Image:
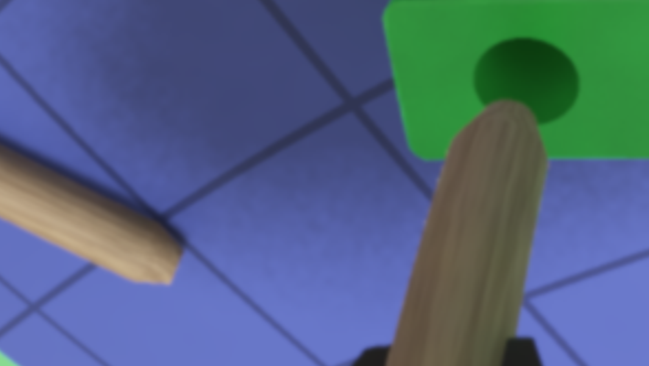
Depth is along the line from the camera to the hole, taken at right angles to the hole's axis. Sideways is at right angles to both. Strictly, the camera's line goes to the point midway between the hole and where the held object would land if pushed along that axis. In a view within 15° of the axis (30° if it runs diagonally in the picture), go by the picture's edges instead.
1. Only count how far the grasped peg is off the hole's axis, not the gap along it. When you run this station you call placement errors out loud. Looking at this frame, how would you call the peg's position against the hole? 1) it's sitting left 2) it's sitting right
1
